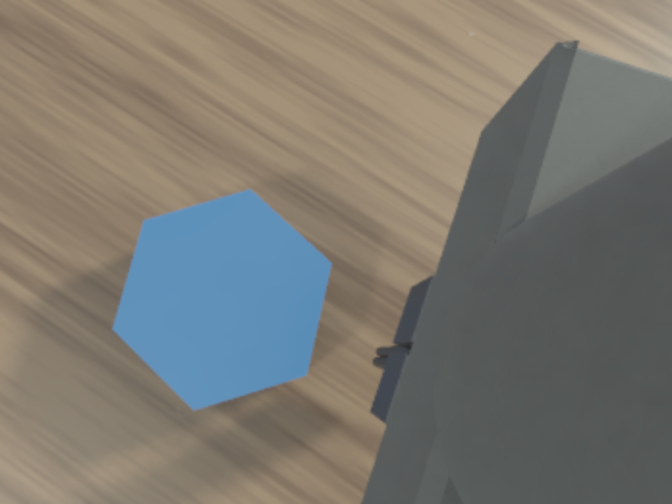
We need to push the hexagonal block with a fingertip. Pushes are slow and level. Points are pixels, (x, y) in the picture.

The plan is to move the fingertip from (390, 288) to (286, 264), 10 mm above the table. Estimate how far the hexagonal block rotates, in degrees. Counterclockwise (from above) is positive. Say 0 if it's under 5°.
21

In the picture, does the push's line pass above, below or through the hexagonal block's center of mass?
Above it

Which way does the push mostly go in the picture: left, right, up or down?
left
